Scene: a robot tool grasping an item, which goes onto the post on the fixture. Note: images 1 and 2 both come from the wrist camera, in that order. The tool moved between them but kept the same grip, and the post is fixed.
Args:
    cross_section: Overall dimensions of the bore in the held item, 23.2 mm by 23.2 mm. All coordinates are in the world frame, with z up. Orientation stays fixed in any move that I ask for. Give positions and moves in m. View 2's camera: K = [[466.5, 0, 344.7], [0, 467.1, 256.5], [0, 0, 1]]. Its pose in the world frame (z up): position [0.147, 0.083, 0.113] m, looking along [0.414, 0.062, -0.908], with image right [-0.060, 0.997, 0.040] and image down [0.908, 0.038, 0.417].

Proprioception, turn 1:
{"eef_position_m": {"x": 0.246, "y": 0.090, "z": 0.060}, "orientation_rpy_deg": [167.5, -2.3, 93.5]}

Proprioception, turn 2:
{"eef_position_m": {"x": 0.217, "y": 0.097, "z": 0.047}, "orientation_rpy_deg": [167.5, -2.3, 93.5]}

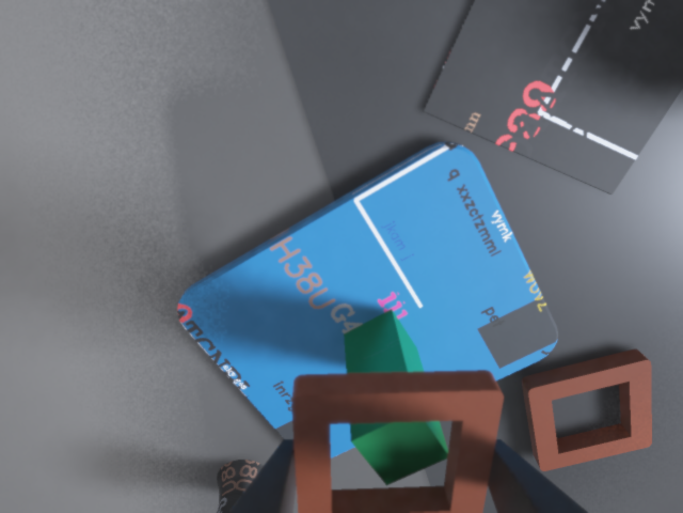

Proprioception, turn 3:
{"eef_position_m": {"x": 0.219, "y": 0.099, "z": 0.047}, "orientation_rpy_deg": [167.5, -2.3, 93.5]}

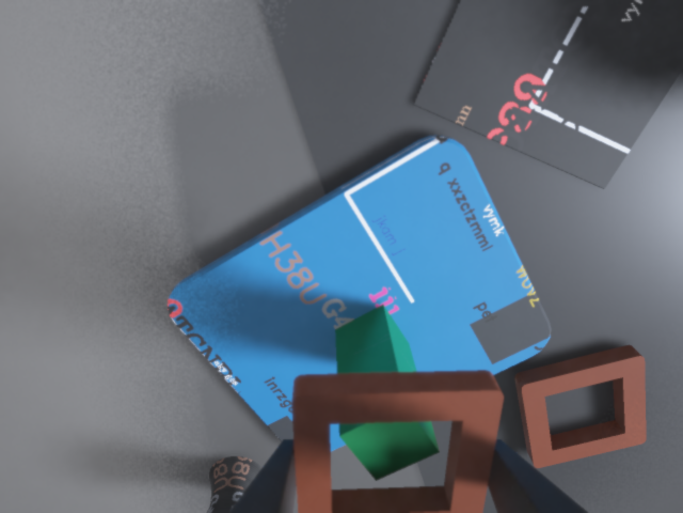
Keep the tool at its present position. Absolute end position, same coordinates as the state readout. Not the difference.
{"x": 0.219, "y": 0.099, "z": 0.047}

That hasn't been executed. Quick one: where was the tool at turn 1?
{"x": 0.246, "y": 0.090, "z": 0.060}
